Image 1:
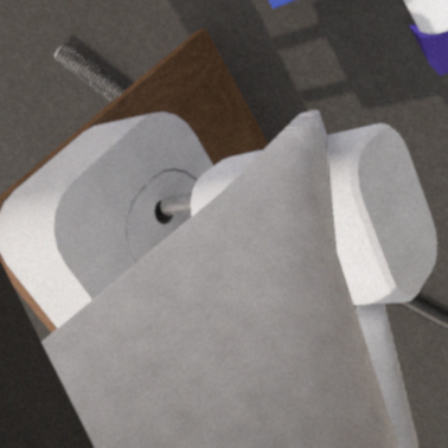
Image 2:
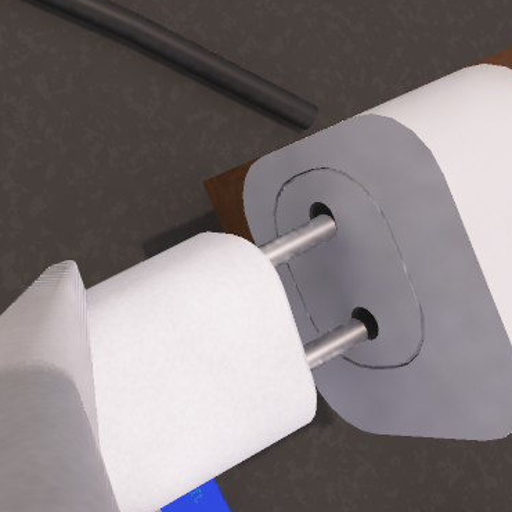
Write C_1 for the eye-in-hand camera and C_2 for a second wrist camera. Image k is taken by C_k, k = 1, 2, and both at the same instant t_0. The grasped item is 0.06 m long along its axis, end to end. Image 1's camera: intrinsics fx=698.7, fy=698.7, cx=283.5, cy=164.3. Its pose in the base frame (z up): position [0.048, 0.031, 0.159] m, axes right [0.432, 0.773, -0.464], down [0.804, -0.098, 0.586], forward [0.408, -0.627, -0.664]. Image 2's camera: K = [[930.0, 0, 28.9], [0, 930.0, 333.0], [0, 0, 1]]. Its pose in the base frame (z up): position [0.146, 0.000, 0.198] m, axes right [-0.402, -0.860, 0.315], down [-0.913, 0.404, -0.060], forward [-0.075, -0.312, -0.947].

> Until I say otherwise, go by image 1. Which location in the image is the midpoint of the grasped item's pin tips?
[181, 240]

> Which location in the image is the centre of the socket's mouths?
[183, 241]

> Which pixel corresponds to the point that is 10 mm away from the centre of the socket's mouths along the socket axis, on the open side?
[212, 240]

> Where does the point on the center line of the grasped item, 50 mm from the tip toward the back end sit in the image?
[355, 216]

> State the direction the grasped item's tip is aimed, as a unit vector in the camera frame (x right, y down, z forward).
[-0.79, 0.16, 0.59]

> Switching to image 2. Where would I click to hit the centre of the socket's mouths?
[343, 271]

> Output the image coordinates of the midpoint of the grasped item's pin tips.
[345, 277]

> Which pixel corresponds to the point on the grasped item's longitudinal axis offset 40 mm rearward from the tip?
[144, 385]

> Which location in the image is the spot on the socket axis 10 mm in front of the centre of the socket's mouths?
[297, 294]

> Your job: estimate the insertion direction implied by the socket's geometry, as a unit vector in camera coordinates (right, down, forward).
[0.86, -0.40, 0.31]

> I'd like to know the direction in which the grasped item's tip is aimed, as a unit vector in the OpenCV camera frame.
[0.87, -0.43, 0.24]

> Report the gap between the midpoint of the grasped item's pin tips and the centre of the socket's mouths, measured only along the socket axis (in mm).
1 mm

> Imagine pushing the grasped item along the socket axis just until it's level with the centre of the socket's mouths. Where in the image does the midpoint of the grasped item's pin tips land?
[348, 276]

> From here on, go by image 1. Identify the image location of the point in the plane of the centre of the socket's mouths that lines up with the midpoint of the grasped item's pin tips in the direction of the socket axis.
[179, 240]

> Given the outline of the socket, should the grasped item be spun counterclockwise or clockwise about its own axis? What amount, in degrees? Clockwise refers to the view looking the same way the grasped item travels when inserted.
Counterclockwise, 12°

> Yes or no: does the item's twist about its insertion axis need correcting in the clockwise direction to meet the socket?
No

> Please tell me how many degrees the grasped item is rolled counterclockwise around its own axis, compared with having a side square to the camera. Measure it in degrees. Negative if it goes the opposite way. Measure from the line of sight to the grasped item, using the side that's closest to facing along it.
24

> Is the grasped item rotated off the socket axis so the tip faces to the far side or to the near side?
Near side

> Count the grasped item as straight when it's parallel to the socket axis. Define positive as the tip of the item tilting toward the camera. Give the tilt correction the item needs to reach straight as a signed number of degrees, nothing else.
-2

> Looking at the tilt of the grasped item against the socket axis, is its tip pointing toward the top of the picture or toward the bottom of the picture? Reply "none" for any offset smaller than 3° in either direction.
Down

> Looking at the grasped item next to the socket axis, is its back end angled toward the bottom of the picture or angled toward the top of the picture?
Up

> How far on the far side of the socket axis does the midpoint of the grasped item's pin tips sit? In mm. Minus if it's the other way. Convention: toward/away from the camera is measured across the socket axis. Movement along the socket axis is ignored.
-1

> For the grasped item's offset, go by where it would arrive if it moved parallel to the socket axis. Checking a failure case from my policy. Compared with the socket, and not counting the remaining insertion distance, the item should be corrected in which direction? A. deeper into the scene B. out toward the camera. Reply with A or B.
A
